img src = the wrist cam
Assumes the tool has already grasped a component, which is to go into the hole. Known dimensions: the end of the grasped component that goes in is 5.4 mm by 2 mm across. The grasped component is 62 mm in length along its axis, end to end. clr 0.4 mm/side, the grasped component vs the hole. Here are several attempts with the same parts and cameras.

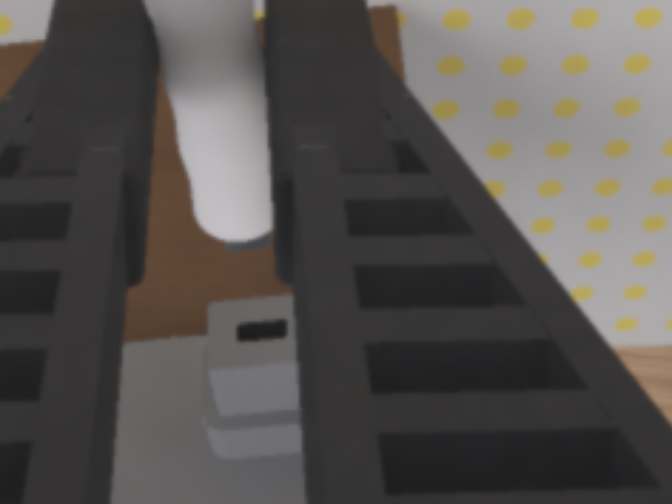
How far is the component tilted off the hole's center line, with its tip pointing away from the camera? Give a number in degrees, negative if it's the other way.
6
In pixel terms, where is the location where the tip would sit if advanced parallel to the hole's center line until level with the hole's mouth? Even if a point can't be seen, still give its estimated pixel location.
(259, 296)
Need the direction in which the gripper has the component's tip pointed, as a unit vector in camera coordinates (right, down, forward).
[0.07, 0.66, 0.75]

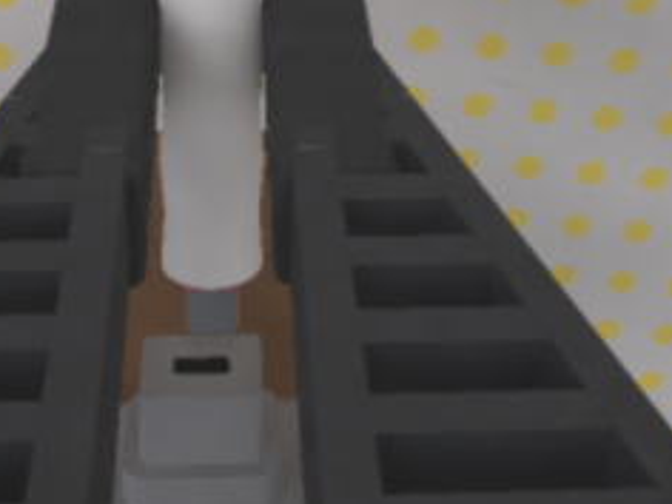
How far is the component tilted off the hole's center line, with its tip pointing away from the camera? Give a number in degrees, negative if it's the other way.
-6
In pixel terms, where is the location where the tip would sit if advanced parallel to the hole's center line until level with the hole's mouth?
(212, 362)
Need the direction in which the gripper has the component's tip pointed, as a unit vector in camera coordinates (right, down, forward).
[-0.03, 0.92, 0.39]

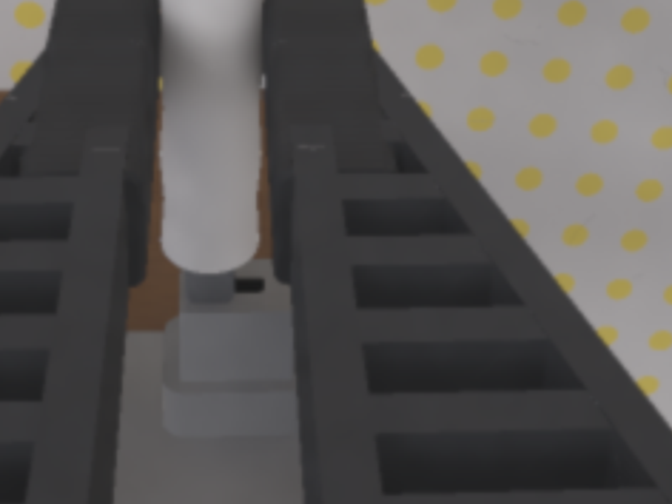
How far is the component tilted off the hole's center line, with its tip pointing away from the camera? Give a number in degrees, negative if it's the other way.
7
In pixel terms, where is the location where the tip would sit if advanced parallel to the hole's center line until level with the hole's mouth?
(209, 299)
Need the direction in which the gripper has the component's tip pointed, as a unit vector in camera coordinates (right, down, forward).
[-0.05, 0.83, 0.56]

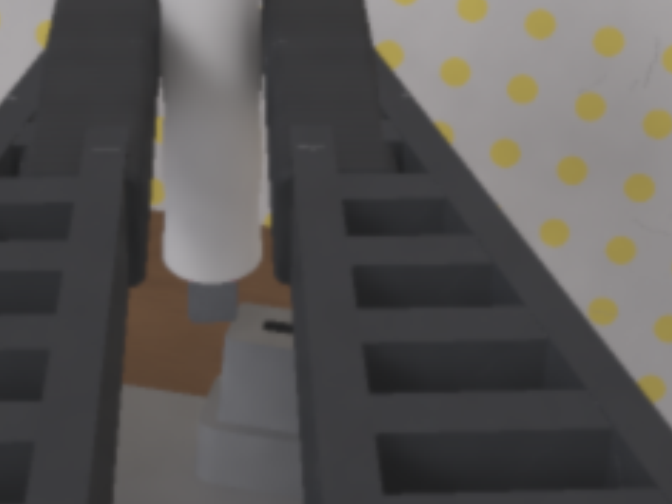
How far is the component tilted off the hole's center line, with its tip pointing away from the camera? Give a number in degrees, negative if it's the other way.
14
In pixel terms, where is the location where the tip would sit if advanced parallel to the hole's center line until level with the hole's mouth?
(212, 326)
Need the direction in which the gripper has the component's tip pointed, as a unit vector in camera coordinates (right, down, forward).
[-0.03, 0.89, 0.46]

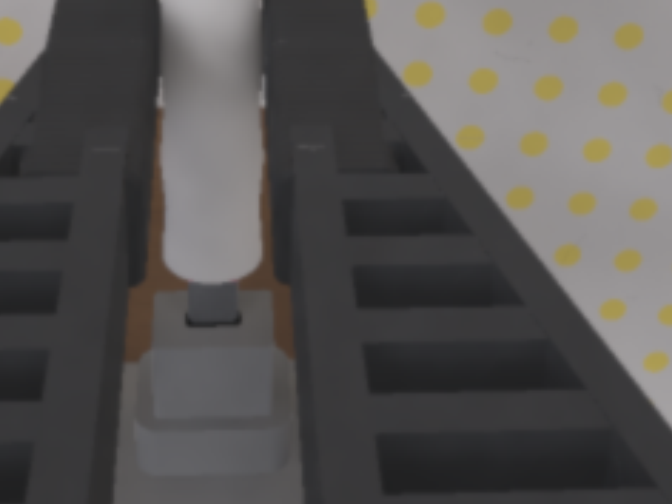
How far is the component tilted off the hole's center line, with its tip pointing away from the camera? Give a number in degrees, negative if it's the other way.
0
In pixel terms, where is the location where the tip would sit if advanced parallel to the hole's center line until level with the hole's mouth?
(213, 318)
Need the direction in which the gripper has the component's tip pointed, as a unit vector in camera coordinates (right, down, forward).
[-0.03, 0.89, 0.46]
